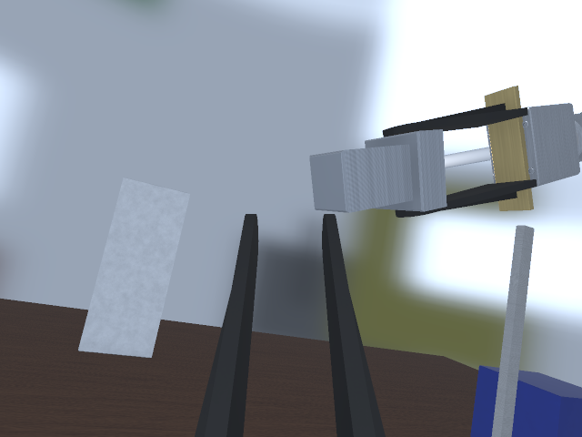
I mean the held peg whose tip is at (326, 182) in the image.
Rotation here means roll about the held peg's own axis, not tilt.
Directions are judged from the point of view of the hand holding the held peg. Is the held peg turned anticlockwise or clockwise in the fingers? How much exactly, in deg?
anticlockwise, 5 degrees
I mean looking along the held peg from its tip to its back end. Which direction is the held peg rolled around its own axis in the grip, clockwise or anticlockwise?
clockwise
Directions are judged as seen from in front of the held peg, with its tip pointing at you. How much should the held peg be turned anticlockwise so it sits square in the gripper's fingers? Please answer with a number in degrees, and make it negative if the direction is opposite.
5
